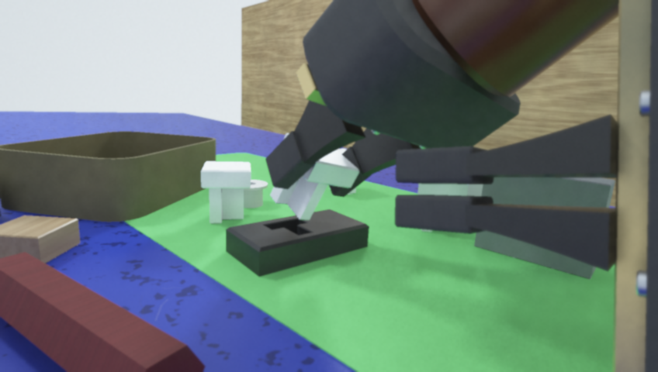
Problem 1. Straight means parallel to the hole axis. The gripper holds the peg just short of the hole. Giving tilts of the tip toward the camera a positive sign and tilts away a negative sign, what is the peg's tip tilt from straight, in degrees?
-9°
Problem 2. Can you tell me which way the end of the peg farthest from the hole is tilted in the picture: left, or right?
Right
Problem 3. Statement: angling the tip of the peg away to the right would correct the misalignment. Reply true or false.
true
